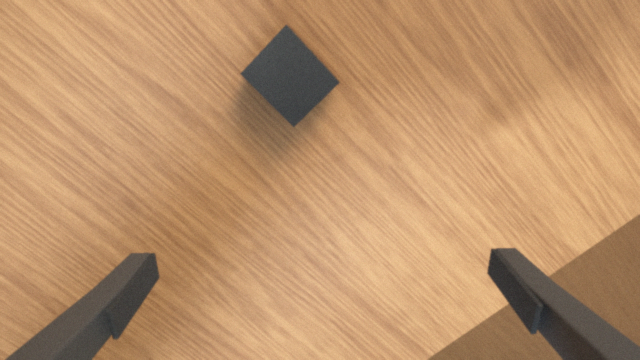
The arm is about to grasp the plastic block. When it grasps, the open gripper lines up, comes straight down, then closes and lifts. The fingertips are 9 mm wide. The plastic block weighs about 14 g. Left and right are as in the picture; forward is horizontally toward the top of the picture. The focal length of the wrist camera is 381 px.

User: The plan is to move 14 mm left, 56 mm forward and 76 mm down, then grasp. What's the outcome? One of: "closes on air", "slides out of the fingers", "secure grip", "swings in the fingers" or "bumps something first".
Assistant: secure grip

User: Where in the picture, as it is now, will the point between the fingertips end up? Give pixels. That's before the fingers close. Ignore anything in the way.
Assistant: (292, 69)

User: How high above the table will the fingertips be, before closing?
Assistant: 6 mm
